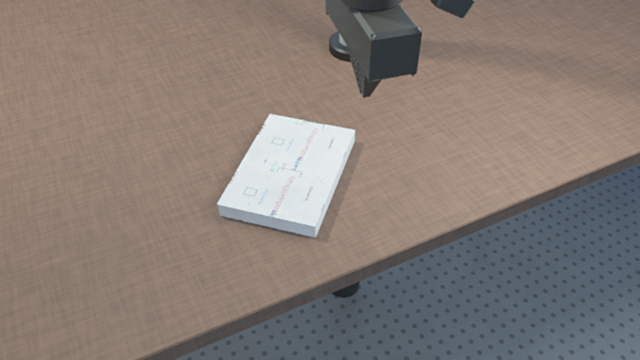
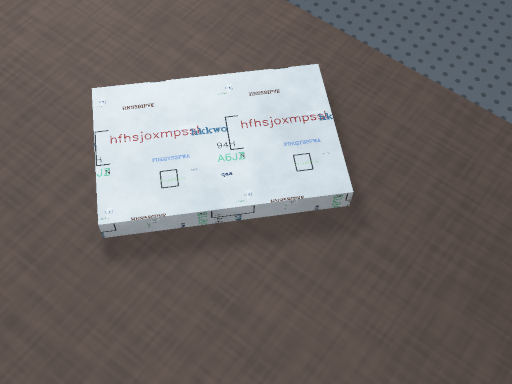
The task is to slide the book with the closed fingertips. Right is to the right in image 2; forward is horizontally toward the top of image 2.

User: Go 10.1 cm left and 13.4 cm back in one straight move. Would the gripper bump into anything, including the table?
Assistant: No
